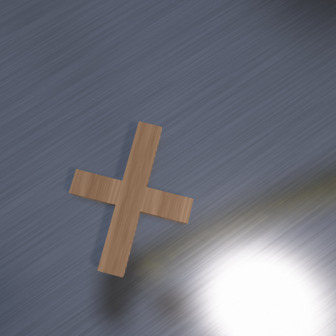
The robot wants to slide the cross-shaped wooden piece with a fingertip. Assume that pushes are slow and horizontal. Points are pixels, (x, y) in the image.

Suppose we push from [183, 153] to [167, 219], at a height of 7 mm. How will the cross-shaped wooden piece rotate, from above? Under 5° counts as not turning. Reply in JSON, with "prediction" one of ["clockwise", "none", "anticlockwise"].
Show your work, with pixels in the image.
In the image, it goes mostly down.
The center of mass is at [131, 197].
The push's line passes right of the center of mass.
Pushing down, right of the center of mass, turns it clockwise.
Answer: {"prediction": "clockwise"}
